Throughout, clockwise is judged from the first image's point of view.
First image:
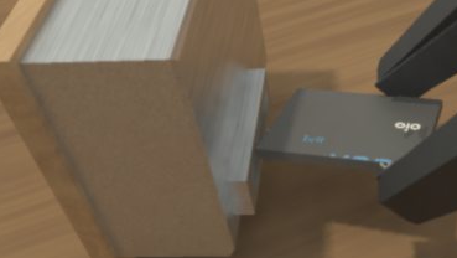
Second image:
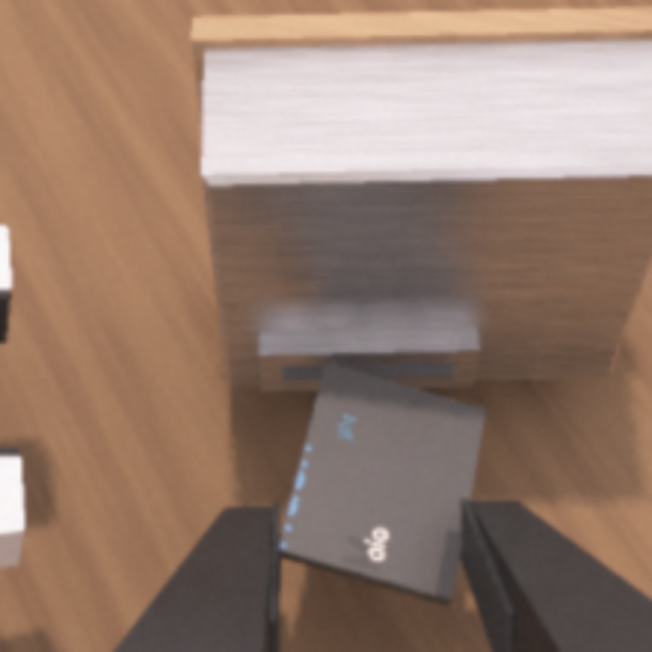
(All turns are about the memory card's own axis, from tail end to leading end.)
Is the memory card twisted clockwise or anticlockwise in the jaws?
clockwise
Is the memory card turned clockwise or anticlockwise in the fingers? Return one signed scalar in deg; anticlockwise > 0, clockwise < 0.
-12.0
